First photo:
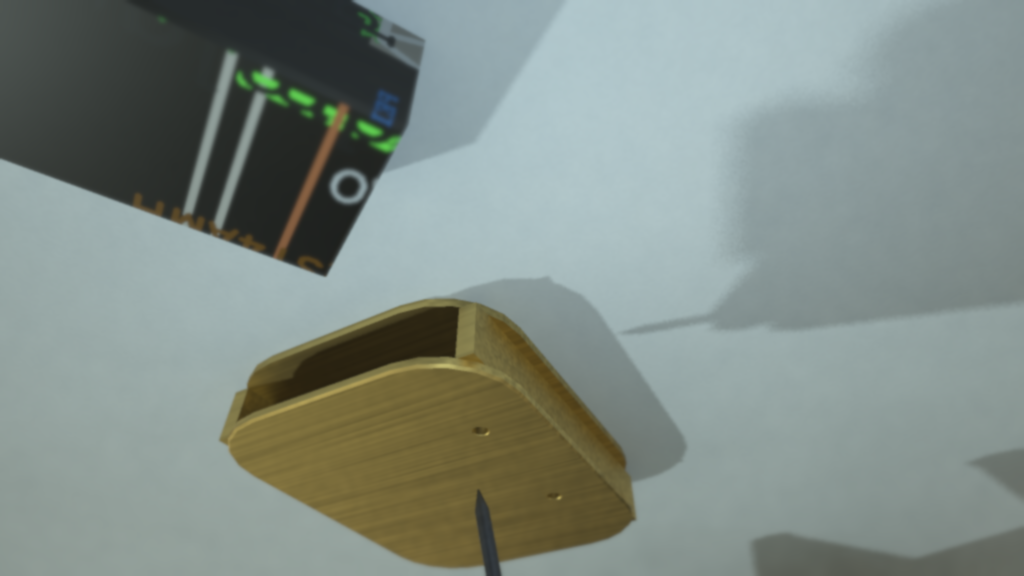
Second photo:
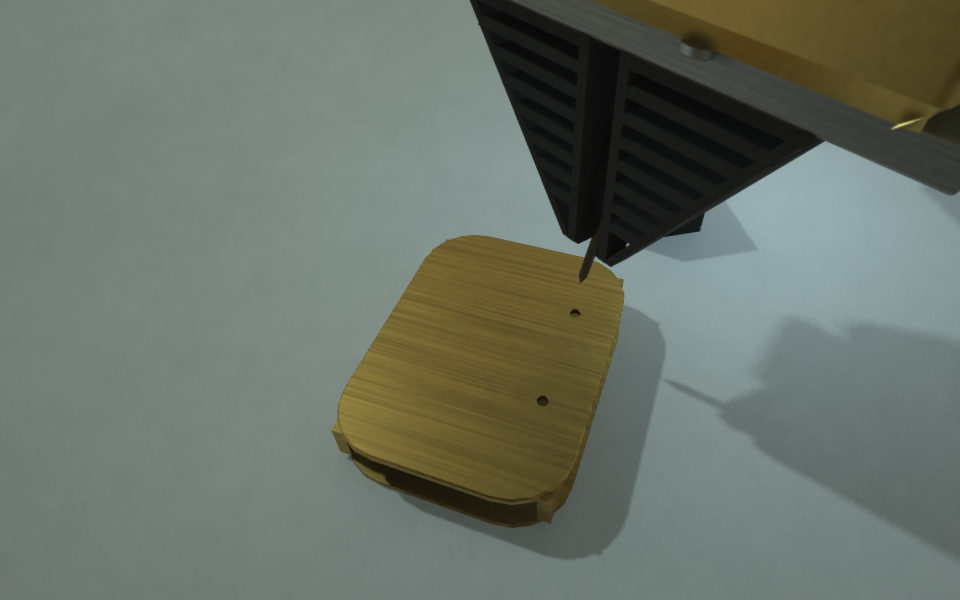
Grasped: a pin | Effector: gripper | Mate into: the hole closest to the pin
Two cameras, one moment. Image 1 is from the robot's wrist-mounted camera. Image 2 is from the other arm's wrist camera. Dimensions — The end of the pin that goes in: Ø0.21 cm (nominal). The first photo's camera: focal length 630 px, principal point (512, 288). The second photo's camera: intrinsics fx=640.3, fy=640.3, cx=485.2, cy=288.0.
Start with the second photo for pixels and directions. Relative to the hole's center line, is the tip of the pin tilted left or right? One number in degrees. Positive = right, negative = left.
-9

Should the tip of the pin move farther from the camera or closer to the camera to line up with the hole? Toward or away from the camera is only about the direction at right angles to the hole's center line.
Closer

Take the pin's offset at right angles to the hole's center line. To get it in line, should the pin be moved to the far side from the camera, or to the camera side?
To the camera side, 0.7 mm.

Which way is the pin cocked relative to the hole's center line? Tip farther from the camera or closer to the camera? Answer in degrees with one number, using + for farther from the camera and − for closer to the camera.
+8

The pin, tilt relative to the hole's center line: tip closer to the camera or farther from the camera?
Farther

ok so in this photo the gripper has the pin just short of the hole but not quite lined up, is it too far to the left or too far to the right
too far to the right
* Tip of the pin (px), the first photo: (478, 489)
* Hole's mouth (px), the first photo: (480, 431)
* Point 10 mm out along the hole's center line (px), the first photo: (478, 491)
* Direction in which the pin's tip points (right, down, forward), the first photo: [-0.20, -0.71, 0.67]
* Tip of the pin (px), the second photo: (580, 282)
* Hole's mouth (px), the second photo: (575, 312)
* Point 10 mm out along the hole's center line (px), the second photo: (577, 284)
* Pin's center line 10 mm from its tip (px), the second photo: (589, 256)
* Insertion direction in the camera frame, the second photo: [0.05, 0.68, 0.73]
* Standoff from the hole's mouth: 10.1 mm
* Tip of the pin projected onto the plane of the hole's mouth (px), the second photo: (577, 311)
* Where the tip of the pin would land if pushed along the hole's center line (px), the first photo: (480, 428)
